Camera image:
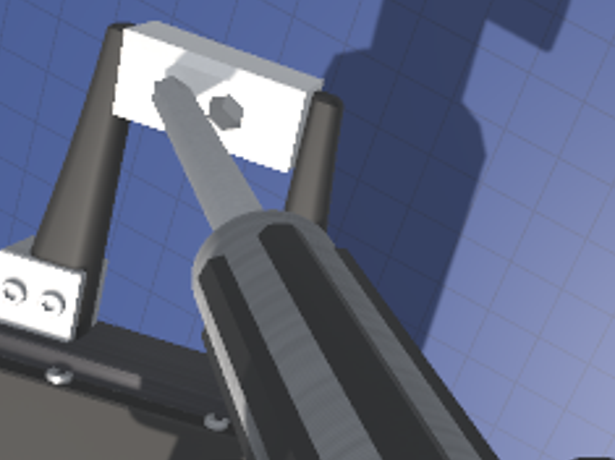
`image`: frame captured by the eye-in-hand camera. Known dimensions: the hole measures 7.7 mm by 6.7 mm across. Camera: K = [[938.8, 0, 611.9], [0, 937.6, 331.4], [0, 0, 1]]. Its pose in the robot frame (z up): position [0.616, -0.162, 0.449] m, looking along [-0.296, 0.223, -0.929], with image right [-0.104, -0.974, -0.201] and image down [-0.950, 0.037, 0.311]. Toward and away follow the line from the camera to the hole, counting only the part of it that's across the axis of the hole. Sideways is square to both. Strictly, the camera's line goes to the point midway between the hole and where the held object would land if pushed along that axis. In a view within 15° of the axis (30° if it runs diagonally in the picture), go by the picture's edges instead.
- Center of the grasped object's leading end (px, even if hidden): (170, 93)
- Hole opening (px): (224, 113)
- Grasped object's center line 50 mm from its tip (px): (216, 179)
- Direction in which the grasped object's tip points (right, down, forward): [-0.49, -0.46, 0.74]
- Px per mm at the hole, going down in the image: 5.4
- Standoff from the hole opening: 2.1 mm
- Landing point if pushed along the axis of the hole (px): (174, 91)
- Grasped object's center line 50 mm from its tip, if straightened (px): (27, 157)
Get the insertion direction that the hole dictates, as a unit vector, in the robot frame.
[0.13, 0.19, -0.97]
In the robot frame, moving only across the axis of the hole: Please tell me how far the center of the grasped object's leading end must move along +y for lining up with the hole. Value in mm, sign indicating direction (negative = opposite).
-8.2
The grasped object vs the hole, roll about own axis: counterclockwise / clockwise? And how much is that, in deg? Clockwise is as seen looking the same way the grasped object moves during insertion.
Counterclockwise, 5°
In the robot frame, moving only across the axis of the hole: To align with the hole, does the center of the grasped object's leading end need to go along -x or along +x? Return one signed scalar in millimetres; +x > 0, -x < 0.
-5.2
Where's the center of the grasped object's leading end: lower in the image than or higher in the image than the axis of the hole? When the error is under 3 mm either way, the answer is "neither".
Higher
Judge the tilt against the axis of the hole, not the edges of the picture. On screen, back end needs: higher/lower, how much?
Higher, 17°
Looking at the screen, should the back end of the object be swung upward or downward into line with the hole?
upward
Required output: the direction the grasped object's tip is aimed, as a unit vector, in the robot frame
[0.26, 0.63, -0.73]
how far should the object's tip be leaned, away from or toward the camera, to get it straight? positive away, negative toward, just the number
-25°
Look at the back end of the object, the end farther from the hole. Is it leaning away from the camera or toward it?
Toward it
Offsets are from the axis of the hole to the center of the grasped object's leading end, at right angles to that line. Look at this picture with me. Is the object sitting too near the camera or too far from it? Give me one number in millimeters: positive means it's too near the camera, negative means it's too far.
-6.4 mm
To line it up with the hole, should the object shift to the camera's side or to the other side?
the camera's side
